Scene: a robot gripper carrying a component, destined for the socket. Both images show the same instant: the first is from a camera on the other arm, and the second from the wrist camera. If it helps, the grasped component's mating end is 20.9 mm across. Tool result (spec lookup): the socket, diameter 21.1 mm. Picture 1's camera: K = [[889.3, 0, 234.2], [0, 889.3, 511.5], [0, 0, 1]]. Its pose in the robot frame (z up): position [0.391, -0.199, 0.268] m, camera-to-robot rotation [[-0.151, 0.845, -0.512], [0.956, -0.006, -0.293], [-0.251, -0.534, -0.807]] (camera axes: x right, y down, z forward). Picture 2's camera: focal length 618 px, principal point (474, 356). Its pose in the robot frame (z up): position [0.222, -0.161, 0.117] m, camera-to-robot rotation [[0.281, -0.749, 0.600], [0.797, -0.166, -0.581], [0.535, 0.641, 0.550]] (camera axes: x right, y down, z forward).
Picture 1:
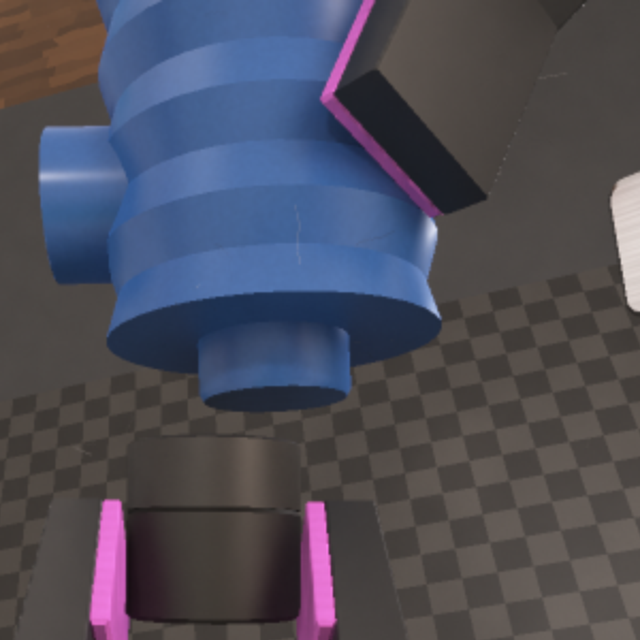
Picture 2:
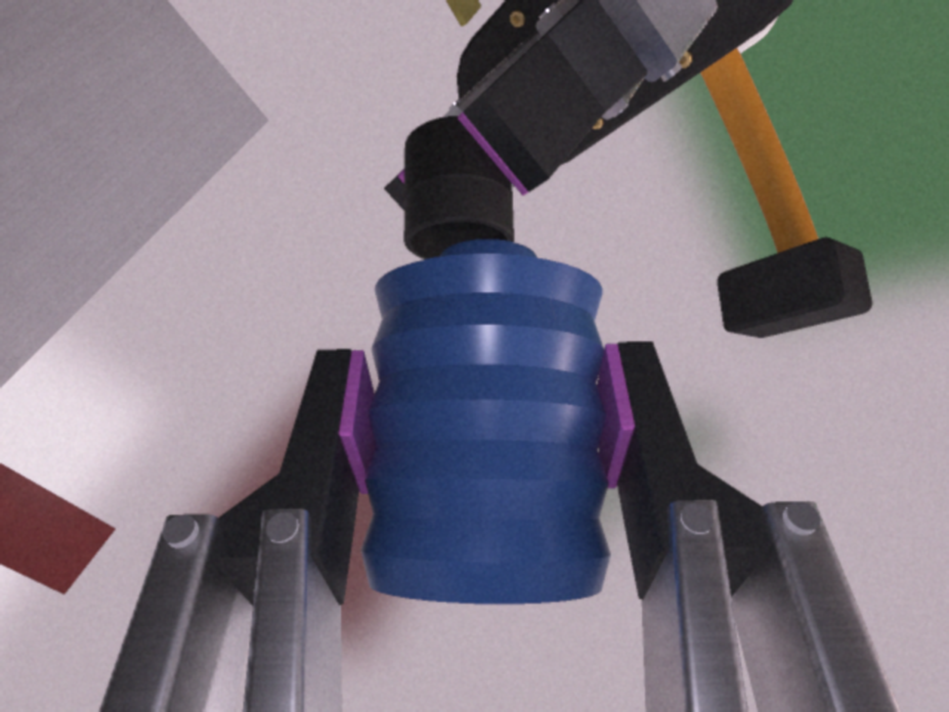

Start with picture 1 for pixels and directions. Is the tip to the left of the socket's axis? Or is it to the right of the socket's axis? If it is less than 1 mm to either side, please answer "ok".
right

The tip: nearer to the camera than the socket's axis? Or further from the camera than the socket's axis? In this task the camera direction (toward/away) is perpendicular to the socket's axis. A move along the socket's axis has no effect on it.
nearer

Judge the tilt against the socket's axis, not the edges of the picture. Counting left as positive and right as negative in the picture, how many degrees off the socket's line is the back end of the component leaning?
3°

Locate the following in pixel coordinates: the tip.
(275, 399)

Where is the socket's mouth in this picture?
(214, 445)

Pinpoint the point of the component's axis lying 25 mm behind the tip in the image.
(267, 222)

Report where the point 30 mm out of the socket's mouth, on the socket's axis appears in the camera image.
(216, 233)

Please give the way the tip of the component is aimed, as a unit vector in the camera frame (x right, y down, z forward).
[0.04, 1.00, -0.06]

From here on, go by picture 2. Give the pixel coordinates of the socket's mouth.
(459, 243)

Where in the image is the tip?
(488, 258)

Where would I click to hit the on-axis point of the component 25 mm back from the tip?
(487, 377)

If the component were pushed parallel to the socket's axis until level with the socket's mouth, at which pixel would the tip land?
(487, 231)

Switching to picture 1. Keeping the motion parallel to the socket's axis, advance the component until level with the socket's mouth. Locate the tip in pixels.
(275, 444)

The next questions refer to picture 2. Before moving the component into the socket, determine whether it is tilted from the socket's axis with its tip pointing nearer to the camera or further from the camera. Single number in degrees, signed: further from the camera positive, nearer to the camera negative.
-2

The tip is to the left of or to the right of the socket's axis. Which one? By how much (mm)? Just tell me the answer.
6 mm right

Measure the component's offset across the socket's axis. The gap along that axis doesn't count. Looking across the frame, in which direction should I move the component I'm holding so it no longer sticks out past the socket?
To the left.
